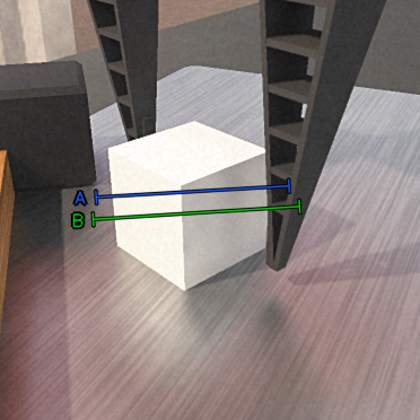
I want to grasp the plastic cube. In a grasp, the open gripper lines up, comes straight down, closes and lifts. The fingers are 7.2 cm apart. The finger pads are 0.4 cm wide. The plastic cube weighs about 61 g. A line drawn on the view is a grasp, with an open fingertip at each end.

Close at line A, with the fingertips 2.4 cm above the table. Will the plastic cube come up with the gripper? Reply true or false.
true
